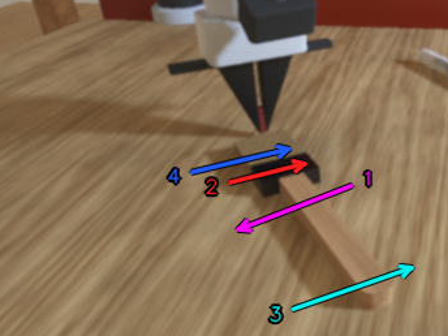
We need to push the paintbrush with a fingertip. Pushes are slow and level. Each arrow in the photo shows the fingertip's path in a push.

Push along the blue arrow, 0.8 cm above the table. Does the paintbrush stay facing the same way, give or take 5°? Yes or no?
No
